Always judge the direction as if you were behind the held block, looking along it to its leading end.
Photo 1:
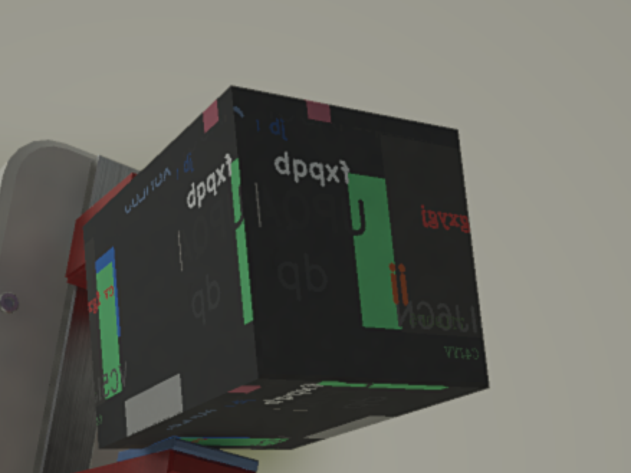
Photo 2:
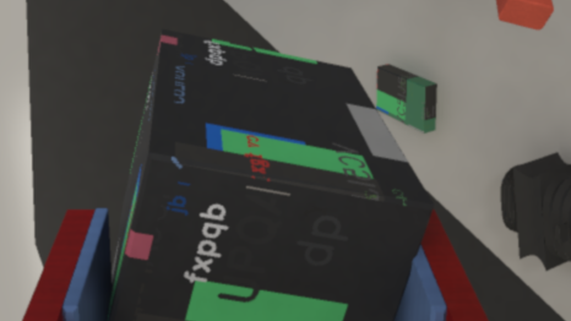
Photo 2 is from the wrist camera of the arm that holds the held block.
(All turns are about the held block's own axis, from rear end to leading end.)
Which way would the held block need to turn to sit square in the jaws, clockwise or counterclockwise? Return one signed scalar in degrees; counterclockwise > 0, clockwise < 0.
14
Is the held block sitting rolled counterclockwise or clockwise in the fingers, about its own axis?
Clockwise
